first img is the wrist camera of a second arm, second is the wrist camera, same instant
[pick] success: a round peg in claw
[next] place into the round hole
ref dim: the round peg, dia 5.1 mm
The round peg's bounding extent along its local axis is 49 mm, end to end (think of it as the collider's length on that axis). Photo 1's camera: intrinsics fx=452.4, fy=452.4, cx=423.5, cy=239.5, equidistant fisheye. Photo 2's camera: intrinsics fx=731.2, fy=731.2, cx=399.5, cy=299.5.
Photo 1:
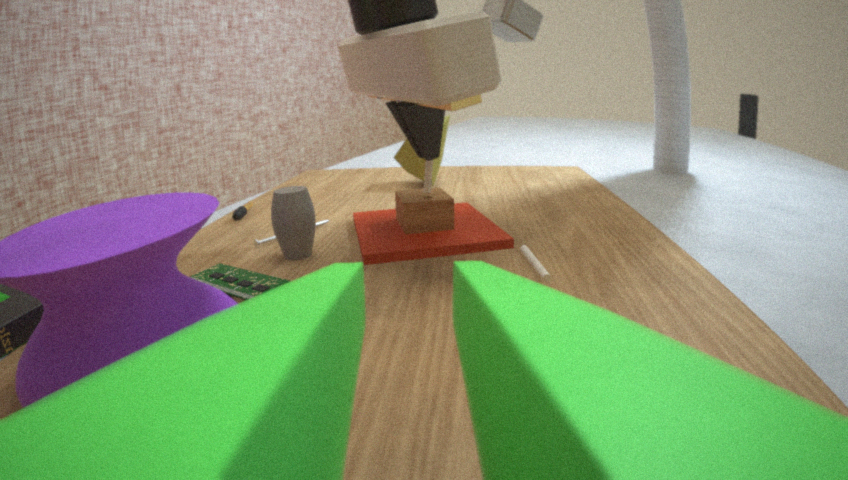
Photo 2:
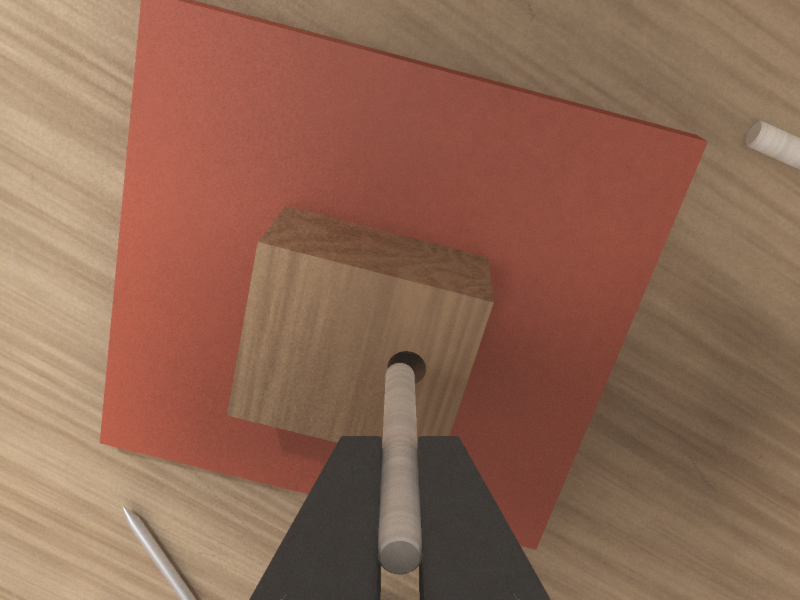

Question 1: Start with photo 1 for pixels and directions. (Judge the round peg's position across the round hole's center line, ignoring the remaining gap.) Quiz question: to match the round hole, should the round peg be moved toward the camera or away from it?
Toward it
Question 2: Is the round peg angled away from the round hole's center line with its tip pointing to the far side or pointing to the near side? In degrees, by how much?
1° to the far side
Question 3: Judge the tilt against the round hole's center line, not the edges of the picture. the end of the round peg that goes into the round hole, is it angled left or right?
left
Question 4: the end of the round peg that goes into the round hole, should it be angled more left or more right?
right
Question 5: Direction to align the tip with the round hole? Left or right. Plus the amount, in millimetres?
0 mm
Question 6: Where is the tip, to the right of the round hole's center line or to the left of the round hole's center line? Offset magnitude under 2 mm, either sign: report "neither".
neither
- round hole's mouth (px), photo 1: (427, 197)
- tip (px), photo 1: (427, 192)
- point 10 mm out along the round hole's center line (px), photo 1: (427, 183)
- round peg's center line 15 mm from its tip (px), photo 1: (428, 172)
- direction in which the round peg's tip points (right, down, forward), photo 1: [-0.07, 0.94, 0.34]
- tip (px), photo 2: (399, 375)
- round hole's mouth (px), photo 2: (406, 368)
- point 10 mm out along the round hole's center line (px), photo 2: (403, 397)
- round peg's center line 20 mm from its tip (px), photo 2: (399, 430)
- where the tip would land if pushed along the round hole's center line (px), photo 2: (401, 366)
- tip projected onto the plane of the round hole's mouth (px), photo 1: (427, 197)
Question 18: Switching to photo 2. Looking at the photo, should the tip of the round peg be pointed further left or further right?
It should be pointed further right.
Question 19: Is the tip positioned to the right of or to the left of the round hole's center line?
left
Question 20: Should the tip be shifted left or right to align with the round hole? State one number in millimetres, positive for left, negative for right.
-1
